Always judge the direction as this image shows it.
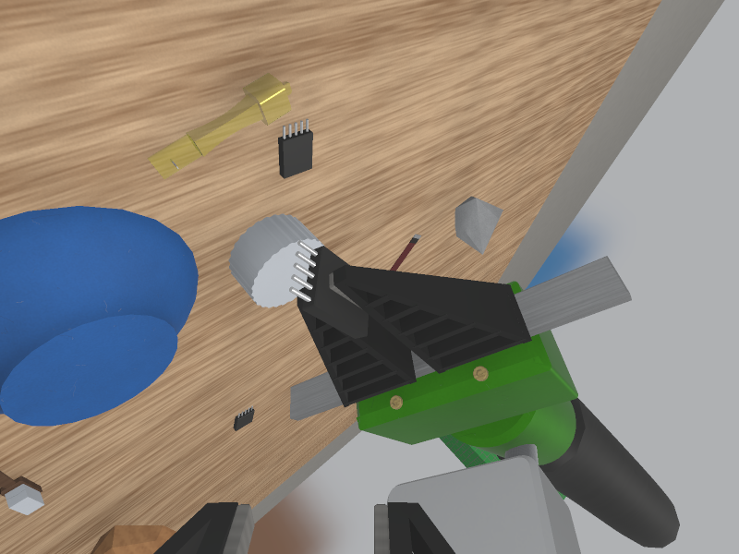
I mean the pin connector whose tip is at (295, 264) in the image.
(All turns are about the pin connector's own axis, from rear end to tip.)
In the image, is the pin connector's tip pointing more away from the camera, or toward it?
toward
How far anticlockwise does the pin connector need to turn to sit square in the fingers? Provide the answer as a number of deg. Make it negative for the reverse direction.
11.1
